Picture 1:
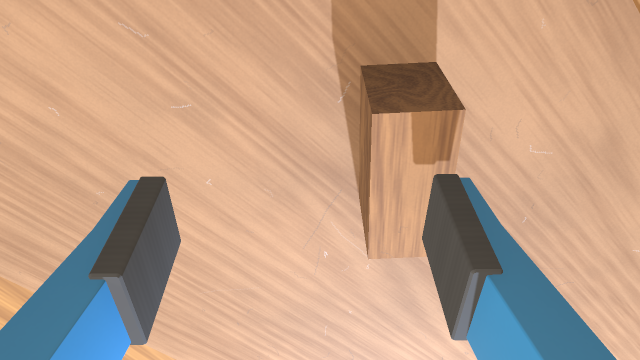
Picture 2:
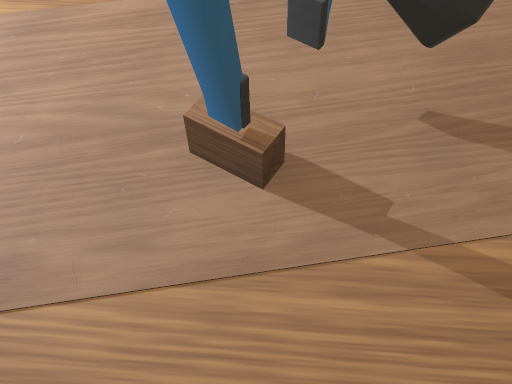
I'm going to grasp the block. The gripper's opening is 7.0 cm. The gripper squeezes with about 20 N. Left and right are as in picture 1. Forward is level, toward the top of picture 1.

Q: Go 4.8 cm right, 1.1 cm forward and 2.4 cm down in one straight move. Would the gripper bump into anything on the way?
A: No.
